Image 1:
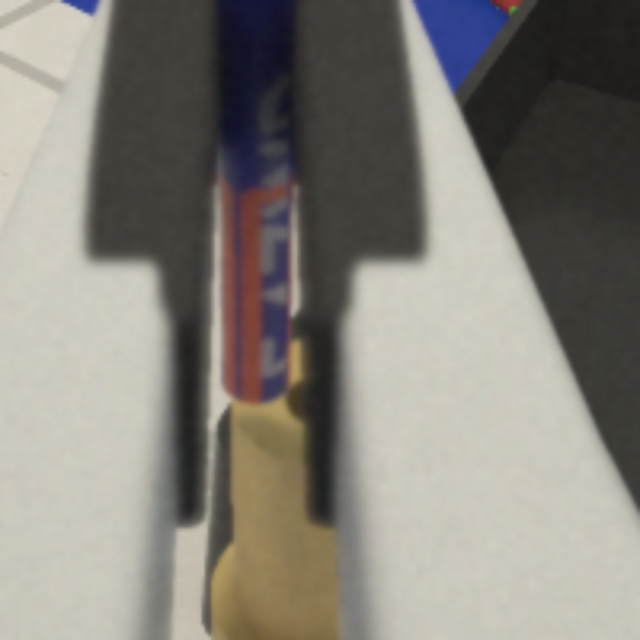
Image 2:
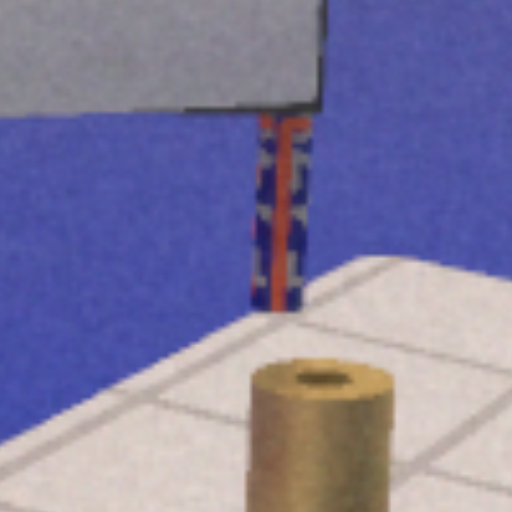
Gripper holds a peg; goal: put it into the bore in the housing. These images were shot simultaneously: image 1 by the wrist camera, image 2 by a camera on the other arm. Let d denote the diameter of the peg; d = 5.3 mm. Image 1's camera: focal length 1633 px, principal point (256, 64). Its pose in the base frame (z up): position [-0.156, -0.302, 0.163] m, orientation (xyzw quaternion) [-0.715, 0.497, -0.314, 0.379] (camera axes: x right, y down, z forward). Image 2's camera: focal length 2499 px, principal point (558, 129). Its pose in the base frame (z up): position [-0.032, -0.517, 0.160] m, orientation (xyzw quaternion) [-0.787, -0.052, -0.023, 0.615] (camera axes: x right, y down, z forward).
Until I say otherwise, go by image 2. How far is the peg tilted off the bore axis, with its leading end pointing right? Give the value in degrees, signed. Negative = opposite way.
0
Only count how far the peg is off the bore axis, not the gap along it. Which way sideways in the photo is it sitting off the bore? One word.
left
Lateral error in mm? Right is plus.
-5 mm
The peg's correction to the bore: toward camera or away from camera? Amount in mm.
Toward camera, 4 mm.
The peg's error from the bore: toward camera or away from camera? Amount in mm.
Away from camera, 4 mm.
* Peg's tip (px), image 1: (255, 379)
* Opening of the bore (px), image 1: (321, 400)
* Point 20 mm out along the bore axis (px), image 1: (327, 199)
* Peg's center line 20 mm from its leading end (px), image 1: (255, 163)
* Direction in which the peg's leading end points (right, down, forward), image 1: [0.00, 0.85, 0.53]
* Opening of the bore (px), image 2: (323, 378)
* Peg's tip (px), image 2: (277, 306)
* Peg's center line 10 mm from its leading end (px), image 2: (281, 209)
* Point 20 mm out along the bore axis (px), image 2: (332, 182)
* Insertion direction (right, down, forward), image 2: [-0.06, 0.98, 0.18]
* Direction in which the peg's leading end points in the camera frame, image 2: [-0.07, 0.98, 0.18]
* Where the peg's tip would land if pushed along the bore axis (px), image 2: (274, 364)
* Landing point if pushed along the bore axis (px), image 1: (256, 437)
